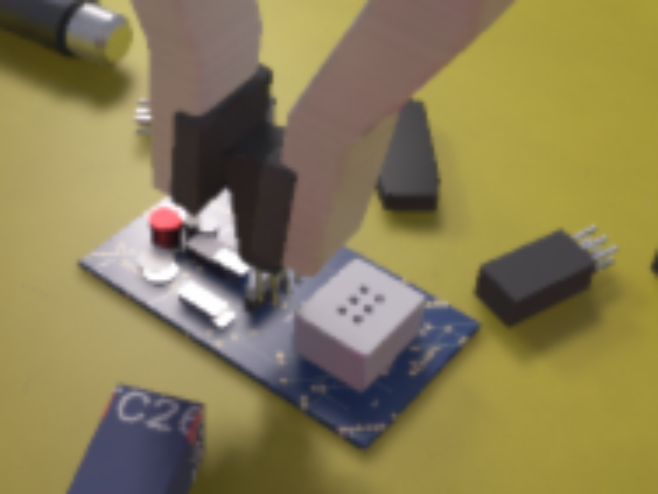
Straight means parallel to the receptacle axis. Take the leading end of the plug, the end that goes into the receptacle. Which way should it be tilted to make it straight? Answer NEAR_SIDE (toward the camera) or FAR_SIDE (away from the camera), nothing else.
FAR_SIDE
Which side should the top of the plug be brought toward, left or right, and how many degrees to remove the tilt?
Right, 8°
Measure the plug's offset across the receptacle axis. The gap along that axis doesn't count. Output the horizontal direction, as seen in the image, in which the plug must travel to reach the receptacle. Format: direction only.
right
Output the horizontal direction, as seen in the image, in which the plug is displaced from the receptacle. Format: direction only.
left
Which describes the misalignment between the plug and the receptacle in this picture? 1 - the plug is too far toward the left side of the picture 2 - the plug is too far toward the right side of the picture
1
